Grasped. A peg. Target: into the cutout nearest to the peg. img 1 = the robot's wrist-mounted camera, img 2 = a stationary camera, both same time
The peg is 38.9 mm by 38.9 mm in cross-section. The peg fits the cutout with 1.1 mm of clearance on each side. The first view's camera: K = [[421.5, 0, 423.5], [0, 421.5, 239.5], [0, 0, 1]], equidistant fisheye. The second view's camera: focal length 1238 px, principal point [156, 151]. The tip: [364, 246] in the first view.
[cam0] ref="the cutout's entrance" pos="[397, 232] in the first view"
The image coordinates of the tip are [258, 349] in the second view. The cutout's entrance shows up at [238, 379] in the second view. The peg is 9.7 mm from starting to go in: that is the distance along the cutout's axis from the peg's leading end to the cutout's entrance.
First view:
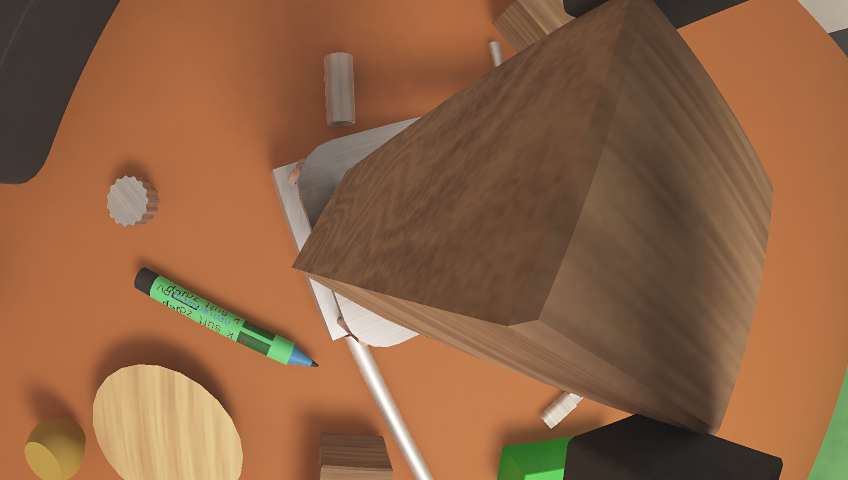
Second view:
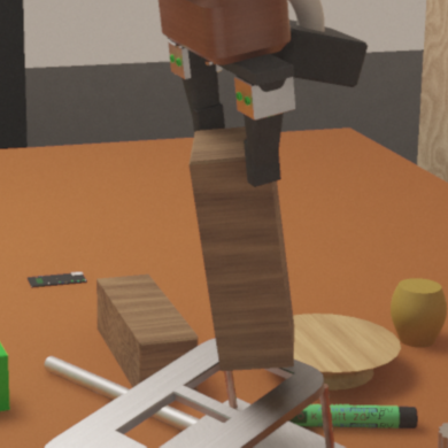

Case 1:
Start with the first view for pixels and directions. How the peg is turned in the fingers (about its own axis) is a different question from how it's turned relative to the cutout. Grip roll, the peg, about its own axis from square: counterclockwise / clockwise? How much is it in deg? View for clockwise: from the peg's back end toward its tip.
30° clockwise

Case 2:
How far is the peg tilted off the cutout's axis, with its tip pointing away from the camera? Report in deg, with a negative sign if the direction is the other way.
-1

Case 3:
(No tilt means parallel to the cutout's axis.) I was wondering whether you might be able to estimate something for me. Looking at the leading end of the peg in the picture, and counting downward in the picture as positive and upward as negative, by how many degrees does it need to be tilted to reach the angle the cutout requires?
-2°

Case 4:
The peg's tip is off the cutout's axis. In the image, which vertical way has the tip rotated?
Down

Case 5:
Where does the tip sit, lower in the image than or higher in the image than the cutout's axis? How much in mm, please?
5.3 mm lower

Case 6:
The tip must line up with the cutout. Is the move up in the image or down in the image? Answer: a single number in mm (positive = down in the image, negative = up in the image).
-5.3

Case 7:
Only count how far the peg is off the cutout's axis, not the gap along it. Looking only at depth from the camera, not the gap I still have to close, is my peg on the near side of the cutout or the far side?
It's on the near side.

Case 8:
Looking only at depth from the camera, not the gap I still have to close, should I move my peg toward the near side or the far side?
Toward the far side.
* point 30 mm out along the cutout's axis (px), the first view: [429, 230]
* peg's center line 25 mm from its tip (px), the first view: [388, 244]
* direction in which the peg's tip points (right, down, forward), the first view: [-0.42, 0.03, 0.91]
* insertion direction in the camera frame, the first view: [-0.40, 0.00, 0.92]
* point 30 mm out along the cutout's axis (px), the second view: [231, 330]
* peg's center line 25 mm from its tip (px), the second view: [253, 310]
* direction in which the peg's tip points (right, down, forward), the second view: [0.15, 0.90, 0.41]
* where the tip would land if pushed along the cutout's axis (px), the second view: [260, 364]
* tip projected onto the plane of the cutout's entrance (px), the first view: [358, 245]

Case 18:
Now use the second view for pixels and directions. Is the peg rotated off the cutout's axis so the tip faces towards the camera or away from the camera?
away

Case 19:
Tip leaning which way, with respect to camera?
Away from the camera.

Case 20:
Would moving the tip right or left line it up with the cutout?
left
